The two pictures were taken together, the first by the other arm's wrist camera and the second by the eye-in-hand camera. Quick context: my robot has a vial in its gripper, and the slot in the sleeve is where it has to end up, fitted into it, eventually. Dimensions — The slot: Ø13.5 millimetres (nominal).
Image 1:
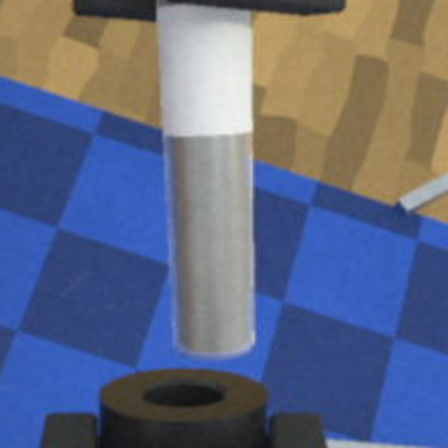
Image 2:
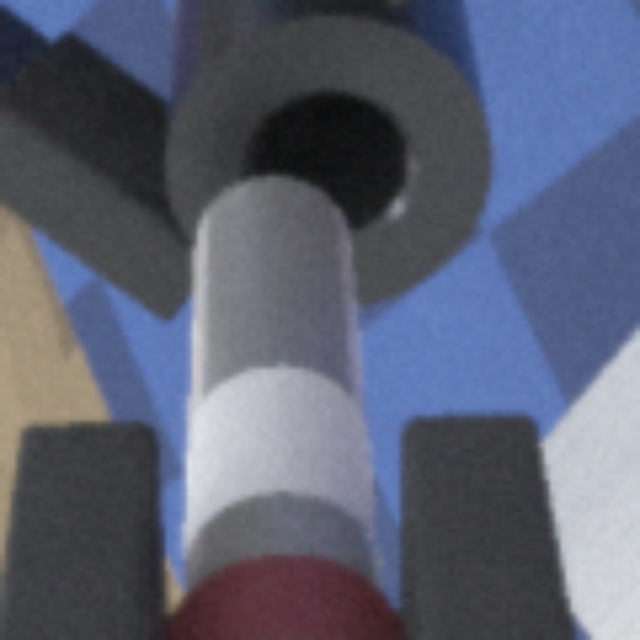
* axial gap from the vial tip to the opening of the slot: 8.1 mm
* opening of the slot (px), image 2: [330, 169]
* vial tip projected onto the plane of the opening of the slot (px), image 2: [272, 196]
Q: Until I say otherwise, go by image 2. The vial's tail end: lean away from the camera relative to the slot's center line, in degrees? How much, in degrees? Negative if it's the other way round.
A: -2.9
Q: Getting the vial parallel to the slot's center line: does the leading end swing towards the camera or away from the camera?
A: towards
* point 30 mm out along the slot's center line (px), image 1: [183, 204]
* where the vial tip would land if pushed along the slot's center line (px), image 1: [213, 397]
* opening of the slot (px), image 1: [183, 392]
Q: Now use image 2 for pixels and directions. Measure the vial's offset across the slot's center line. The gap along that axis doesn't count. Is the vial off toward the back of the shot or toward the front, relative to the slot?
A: Toward the back
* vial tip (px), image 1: [213, 349]
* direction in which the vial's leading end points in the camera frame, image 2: [-0.05, -0.53, 0.85]
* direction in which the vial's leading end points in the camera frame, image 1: [0.04, 0.92, 0.40]
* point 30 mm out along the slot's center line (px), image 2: [342, 355]
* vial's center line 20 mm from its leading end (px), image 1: [210, 220]
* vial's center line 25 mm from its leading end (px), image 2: [277, 392]
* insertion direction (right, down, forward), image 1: [0.00, 0.93, 0.37]
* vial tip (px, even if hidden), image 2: [273, 242]
